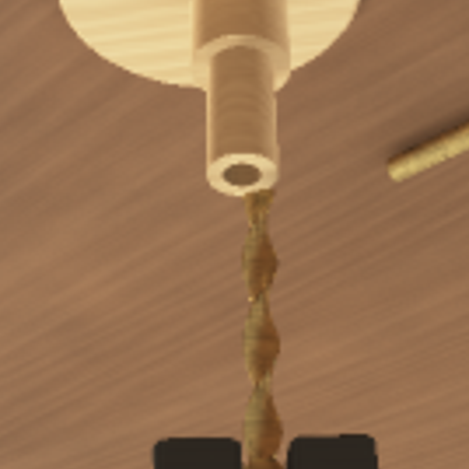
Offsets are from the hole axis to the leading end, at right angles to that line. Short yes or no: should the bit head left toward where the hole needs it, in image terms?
Yes
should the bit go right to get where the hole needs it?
no
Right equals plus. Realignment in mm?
-1.8 mm
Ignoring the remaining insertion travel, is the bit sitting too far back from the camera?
Yes.
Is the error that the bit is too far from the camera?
Yes
